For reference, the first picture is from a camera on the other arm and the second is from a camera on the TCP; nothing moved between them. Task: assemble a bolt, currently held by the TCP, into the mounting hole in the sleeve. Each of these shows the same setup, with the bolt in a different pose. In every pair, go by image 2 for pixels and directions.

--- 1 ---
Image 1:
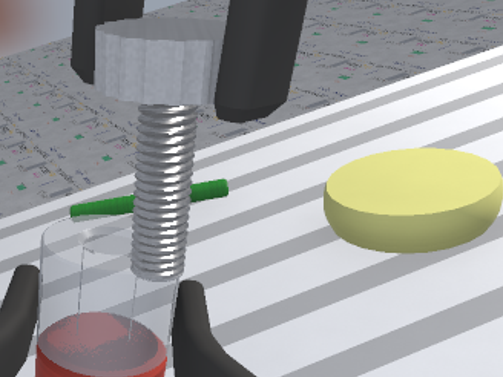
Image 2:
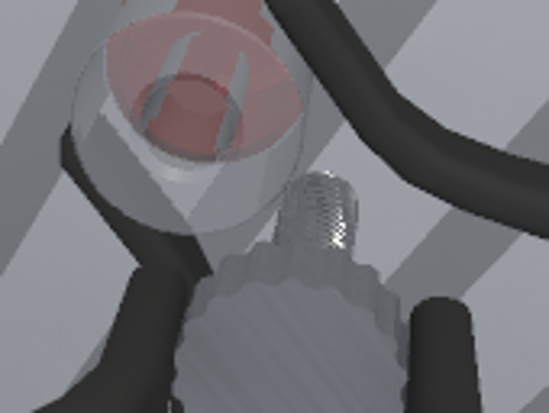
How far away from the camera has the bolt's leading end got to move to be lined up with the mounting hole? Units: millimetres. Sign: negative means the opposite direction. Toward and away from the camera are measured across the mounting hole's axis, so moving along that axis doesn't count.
-4.1
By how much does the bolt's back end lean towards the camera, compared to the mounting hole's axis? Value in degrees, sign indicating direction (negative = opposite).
-3
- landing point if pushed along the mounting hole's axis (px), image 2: (320, 198)

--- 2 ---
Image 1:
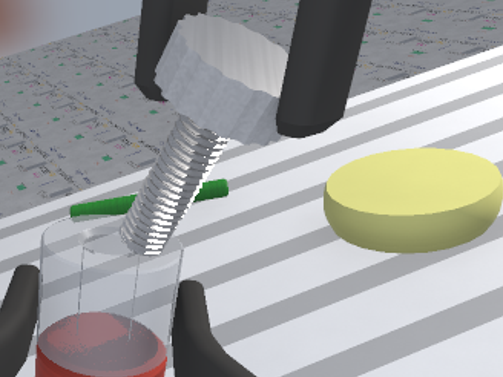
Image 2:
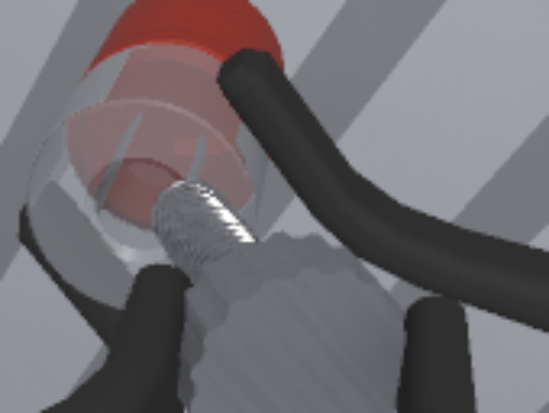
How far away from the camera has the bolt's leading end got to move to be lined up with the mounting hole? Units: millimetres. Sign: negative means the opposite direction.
2.2
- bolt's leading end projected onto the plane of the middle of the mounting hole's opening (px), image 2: (189, 207)

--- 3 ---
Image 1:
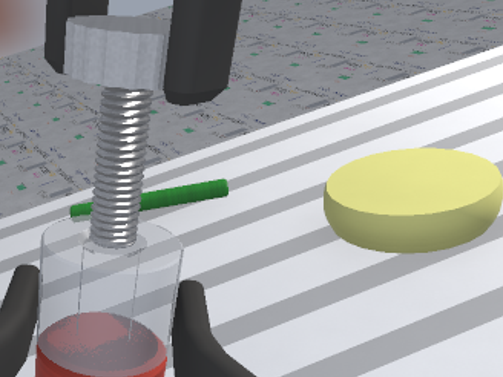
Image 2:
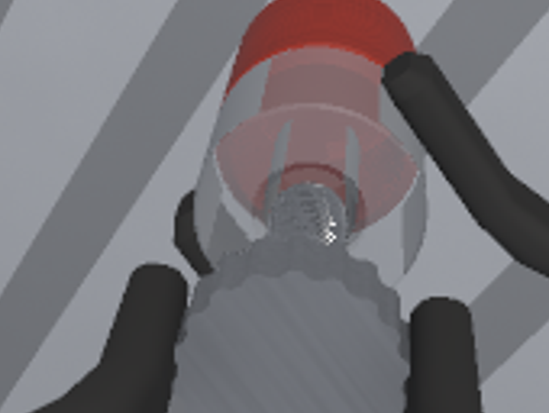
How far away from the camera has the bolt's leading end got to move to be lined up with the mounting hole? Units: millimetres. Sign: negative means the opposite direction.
0.0
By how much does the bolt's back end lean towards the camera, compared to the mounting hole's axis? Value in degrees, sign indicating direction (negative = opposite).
0
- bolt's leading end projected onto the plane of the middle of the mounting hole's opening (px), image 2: (309, 216)

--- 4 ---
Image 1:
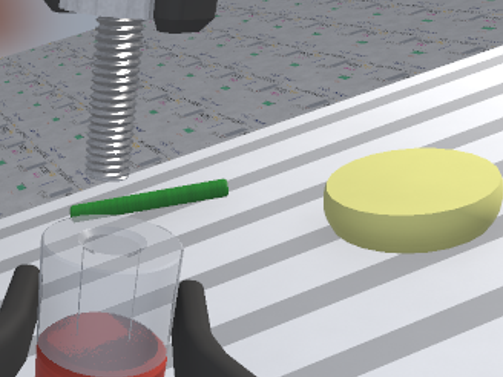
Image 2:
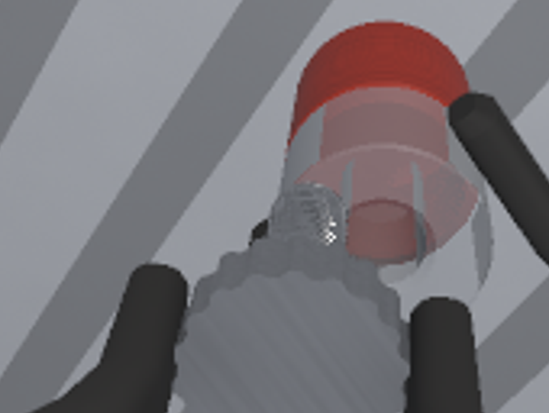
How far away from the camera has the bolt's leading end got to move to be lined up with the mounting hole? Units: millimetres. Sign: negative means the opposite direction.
6.6
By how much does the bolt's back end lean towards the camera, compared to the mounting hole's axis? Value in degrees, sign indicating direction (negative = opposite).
0
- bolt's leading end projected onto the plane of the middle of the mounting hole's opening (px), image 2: (312, 187)

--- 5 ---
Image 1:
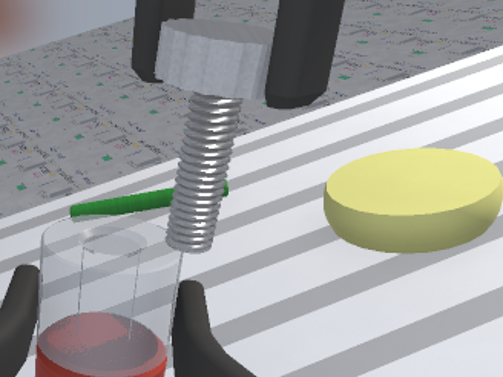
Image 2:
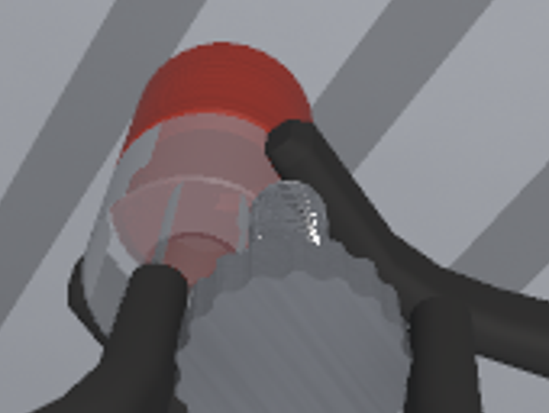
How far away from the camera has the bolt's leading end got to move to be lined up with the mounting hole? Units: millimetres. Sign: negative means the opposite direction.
9.1
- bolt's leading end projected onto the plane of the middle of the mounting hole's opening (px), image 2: (287, 214)

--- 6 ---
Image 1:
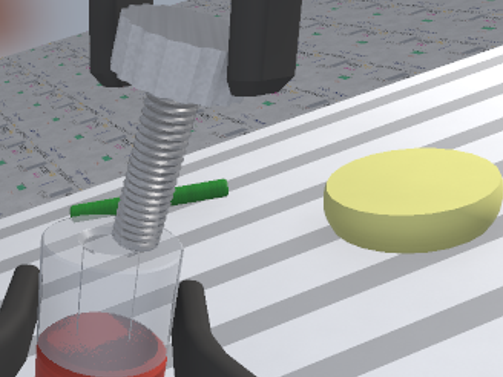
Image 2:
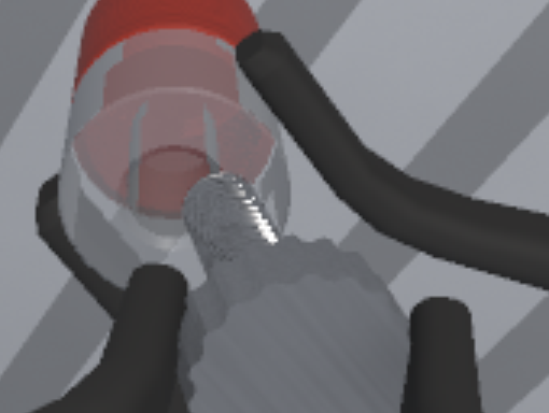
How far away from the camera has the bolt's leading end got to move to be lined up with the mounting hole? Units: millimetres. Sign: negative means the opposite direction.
-0.3
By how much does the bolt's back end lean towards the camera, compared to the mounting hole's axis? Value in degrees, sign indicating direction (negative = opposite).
-2
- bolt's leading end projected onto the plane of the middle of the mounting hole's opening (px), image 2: (218, 199)
